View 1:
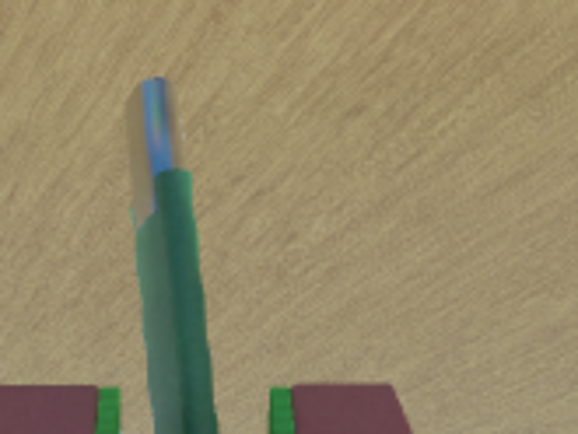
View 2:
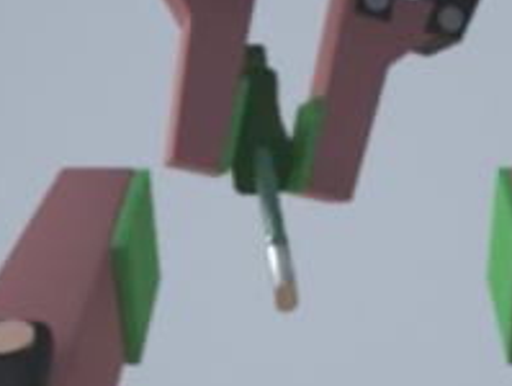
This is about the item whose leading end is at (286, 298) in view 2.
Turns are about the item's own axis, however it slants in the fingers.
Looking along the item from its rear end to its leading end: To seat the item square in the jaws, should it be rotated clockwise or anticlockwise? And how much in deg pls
19° anticlockwise
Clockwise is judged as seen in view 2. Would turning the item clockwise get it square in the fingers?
yes
